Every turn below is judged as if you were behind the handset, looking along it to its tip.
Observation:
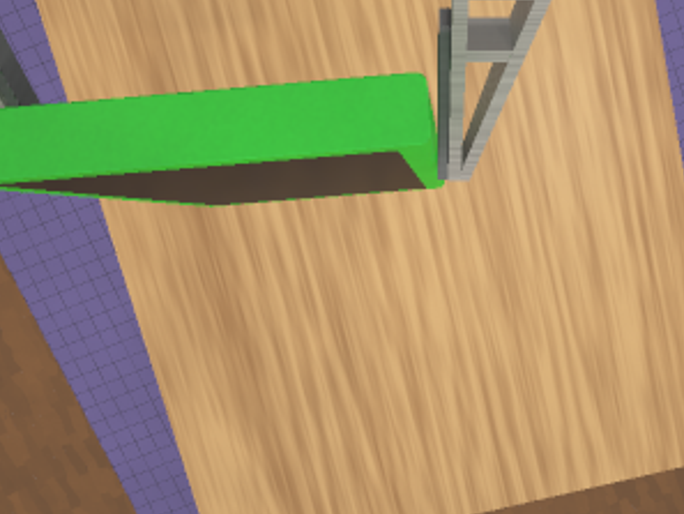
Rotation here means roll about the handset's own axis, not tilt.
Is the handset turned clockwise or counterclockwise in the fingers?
counterclockwise
